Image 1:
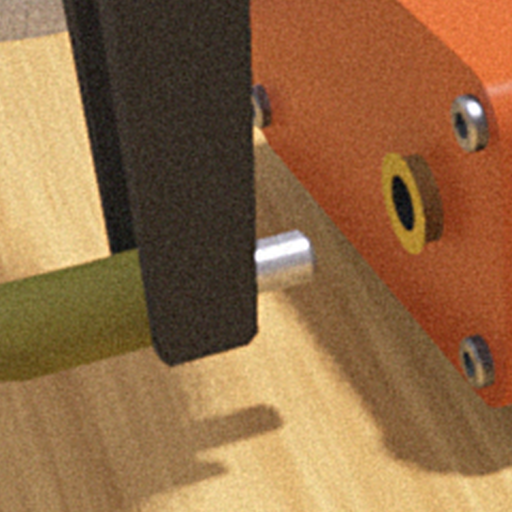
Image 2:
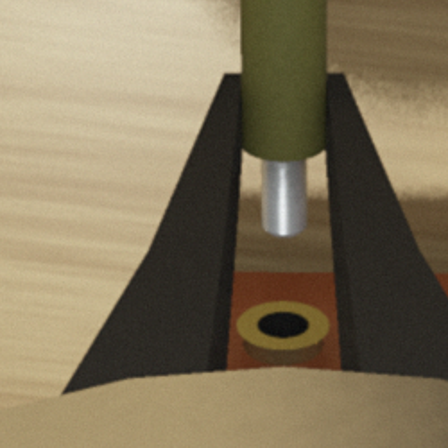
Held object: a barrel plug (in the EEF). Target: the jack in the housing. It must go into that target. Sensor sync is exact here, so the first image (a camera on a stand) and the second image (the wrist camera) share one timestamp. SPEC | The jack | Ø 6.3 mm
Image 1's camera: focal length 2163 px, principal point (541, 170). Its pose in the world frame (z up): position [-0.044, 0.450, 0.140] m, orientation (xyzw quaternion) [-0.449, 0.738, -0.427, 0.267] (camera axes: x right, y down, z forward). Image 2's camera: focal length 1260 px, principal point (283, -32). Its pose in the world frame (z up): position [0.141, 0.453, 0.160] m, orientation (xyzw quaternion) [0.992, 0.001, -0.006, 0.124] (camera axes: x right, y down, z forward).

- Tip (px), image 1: (310, 253)
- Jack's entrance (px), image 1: (403, 203)
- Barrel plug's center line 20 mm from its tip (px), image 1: (125, 302)
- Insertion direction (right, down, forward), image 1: [0.89, -0.23, 0.39]
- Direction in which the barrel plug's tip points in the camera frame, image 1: [0.89, -0.23, 0.40]
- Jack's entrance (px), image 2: (283, 324)
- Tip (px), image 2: (284, 230)
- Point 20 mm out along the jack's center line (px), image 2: (283, 169)
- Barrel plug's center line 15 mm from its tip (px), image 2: (283, 113)
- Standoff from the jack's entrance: 10.7 mm
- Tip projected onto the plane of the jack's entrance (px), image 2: (284, 311)
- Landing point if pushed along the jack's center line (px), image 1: (404, 229)
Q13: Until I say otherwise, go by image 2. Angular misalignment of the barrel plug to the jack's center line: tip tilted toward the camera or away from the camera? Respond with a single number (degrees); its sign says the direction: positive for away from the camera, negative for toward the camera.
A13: 0
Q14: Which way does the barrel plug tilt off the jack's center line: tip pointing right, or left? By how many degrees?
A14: 0 deg
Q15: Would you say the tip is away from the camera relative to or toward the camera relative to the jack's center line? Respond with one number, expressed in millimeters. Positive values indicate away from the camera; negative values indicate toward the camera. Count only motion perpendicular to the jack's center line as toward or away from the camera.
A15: 3.3
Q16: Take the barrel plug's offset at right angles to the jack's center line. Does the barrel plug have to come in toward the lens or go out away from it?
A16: in
